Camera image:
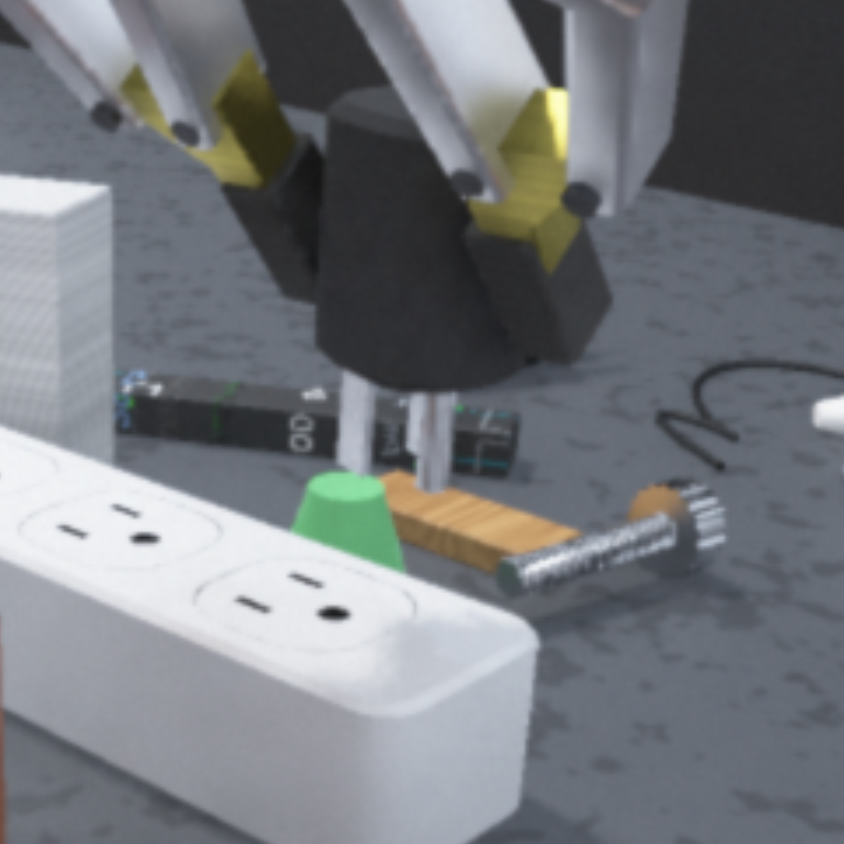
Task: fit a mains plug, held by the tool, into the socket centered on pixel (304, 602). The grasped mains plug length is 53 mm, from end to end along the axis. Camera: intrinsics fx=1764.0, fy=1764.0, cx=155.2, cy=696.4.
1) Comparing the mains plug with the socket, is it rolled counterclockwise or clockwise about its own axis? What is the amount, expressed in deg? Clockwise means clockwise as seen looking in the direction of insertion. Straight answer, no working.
Clockwise, 17°
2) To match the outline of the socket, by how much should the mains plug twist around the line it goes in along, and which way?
Anticlockwise, 17°.
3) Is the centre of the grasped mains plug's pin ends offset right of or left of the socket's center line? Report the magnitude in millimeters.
Right, 14.4 mm
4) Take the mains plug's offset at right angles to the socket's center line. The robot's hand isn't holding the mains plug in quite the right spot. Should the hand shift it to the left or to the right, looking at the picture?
It should shift it to the left.
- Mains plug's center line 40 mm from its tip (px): [431, 204]
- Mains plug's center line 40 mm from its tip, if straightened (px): [428, 203]
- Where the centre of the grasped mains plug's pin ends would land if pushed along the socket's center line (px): [398, 608]
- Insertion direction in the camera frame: [0.00, 0.88, 0.48]
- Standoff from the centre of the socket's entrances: 21.9 mm
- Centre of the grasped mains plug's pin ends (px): [408, 475]
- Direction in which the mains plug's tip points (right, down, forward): [-0.01, 0.87, 0.49]
